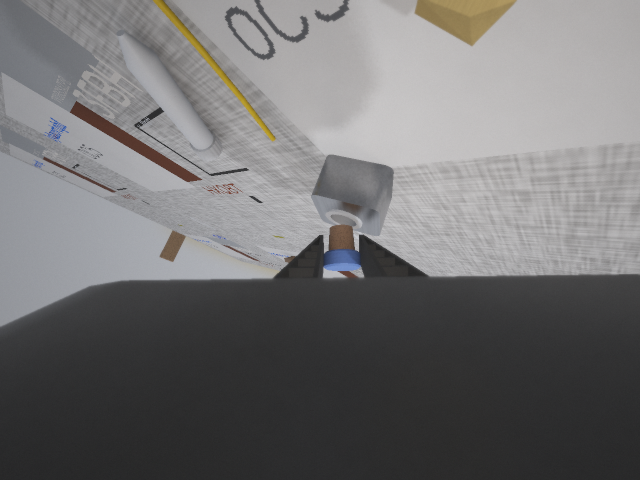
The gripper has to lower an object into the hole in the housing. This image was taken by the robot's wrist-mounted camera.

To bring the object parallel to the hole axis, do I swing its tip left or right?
Right
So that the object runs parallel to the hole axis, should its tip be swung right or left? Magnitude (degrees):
Right, 20 deg
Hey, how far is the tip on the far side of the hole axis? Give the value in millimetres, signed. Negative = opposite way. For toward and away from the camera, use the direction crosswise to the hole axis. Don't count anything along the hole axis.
2.0
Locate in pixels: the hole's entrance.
(343, 220)
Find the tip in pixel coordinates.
(341, 228)
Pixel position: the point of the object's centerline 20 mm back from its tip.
(341, 260)
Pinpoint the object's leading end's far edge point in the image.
(339, 231)
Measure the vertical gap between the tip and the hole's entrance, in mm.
4.5 mm
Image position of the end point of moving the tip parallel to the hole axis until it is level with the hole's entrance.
(343, 221)
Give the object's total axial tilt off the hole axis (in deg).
20 deg
